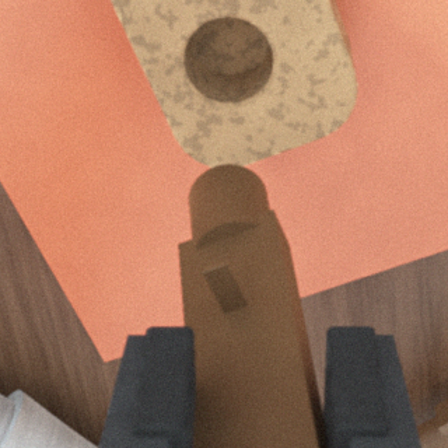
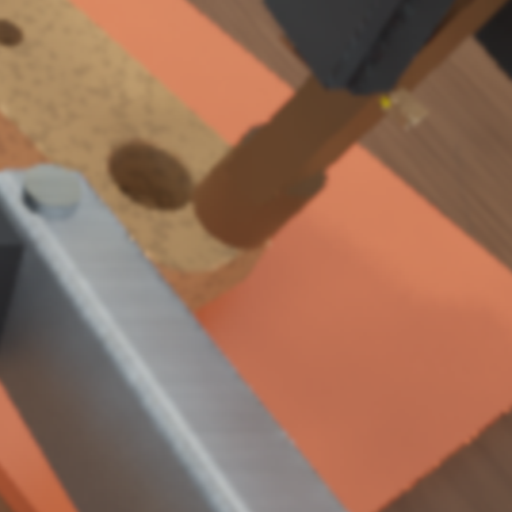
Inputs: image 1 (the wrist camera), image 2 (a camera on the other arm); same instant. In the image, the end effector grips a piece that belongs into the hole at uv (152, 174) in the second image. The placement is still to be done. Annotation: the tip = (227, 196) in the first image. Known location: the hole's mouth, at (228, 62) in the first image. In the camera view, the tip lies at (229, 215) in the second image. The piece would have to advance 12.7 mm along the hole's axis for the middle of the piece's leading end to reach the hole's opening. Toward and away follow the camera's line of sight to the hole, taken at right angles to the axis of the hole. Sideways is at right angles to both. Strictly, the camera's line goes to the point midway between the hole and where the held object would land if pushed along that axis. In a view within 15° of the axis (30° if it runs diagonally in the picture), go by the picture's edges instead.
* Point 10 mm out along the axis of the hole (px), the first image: (227, 87)
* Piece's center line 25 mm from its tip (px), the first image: (241, 294)
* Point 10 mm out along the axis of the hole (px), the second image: (172, 137)
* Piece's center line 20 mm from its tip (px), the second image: (300, 144)
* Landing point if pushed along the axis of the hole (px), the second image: (200, 261)
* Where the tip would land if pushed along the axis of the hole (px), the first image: (229, 160)
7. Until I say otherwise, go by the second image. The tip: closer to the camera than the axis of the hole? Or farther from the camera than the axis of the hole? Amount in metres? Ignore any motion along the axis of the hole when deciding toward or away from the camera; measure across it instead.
0.0116 m closer
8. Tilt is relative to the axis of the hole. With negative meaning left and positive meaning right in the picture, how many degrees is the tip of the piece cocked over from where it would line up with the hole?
-8°
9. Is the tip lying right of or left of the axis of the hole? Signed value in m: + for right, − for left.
0.0126
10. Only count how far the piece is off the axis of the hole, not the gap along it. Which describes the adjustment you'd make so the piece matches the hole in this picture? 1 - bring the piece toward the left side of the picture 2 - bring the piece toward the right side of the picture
1
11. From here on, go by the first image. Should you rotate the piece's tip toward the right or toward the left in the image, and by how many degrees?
Toward the right, 6°
